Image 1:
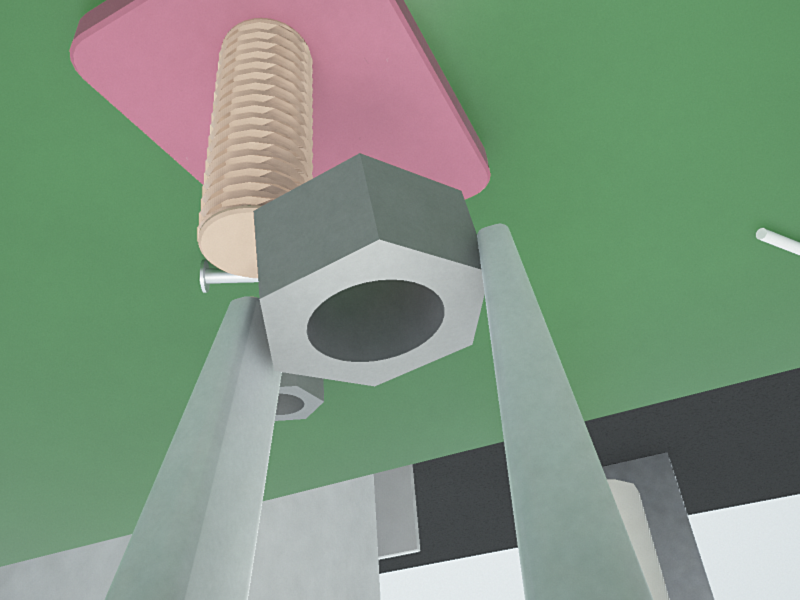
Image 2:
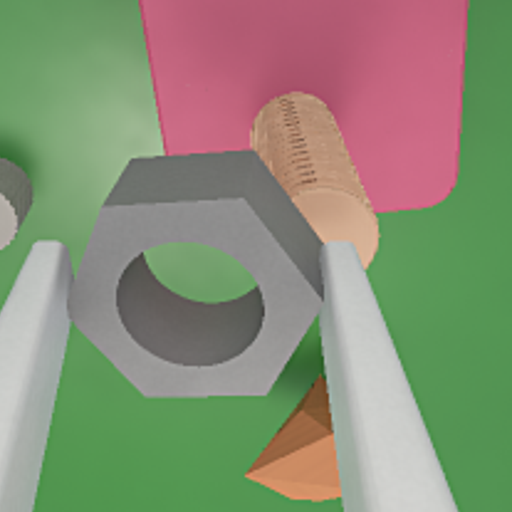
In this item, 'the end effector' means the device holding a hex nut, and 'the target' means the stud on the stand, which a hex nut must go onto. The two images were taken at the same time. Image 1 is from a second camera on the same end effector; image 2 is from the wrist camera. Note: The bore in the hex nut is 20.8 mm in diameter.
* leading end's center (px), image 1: [359, 240]
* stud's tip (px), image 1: [255, 247]
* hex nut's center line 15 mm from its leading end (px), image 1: [374, 313]
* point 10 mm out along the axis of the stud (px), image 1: [252, 295]
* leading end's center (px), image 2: [206, 248]
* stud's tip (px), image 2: [321, 243]
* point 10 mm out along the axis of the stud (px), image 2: [329, 274]
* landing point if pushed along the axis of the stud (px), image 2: [206, 236]
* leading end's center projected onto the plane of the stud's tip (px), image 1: [358, 221]

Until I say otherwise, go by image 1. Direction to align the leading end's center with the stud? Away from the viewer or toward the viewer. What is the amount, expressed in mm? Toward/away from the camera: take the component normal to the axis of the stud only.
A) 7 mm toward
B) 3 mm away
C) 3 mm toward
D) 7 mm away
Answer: D

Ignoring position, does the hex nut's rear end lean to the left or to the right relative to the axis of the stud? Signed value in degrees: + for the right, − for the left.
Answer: +6

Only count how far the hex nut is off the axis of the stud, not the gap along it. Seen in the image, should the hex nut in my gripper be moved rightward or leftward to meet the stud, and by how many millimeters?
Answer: Leftward, 17 mm

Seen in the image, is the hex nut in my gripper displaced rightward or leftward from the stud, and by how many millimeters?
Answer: Rightward, 17 mm

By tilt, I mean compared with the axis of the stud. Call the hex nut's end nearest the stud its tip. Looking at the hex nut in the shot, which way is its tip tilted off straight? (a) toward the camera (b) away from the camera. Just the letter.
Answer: b

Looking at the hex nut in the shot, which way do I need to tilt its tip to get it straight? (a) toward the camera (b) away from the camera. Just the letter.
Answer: a
